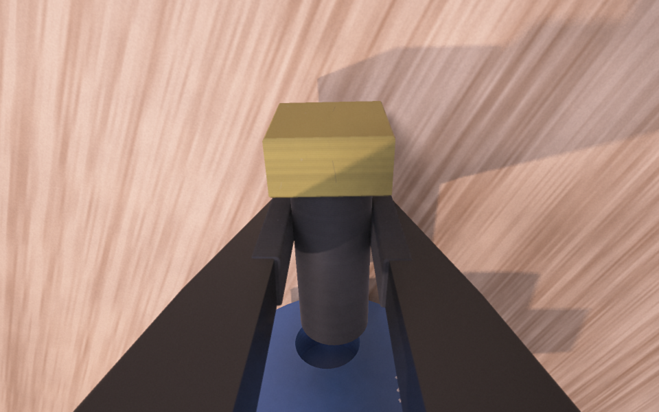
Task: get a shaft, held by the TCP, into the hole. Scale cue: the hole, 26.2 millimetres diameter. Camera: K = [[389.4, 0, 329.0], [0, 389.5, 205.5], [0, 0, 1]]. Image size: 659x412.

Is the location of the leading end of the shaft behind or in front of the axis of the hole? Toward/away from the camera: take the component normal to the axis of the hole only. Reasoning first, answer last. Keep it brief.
Tip at [334, 321], hole at [327, 340]
Gap along the axis ≈ 14.9 mm
Pushed straight in, it lands at [334, 348]
Its miss has a component of 8.0 px toward the viewer
Scale that way ≈ 2.03 px/mm
Offset = 8.0 / 2.03 = 3.9 mm
So: In front
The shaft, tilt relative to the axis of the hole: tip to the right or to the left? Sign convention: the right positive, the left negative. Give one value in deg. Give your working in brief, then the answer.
Tip at [334, 321]
50 mm back along its center line: [331, 207]
If it were straight, that would be at [332, 207]
The difference has a component of 0.6 px to the left
At about 3.21 px/mm, that's 0.6 / 3.21 = 0.2 mm
Its rear end leans asin(0.2 / 50) = 0° that way
So: 0
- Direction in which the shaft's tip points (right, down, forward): [0.02, 0.86, 0.50]
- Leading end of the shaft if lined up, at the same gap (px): [326, 314]
